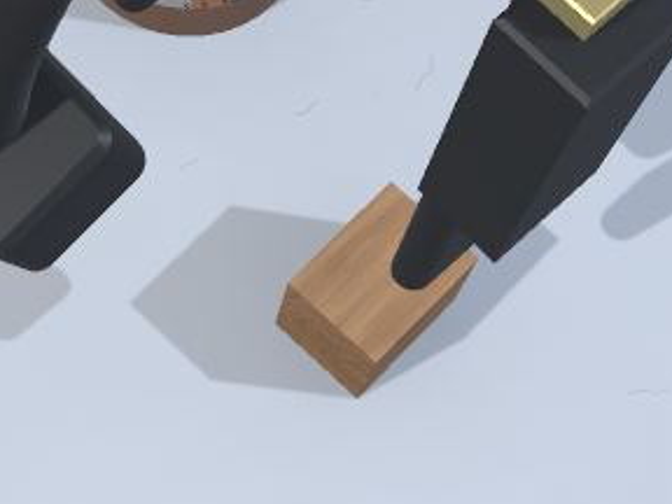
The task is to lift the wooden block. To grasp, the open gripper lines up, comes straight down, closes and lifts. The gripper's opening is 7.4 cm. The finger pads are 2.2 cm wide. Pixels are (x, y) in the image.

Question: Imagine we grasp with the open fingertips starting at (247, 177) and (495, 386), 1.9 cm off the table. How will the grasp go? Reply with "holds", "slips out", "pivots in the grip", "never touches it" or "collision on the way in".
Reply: holds
